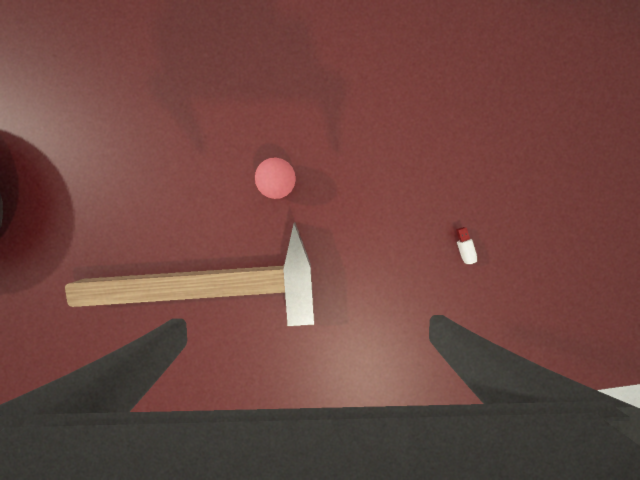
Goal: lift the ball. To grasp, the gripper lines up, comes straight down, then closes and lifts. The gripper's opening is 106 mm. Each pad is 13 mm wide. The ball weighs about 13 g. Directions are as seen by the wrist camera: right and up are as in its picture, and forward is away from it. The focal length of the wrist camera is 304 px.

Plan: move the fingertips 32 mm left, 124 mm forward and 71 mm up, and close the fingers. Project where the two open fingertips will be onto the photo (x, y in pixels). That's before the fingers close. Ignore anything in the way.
(213, 203) and (339, 203)

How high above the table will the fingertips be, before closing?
25 mm

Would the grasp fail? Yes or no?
Yes

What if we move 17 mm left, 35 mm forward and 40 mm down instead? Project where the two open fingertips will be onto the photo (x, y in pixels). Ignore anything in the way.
(183, 386) and (375, 382)

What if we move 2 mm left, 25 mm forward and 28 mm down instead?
(203, 372) and (408, 368)
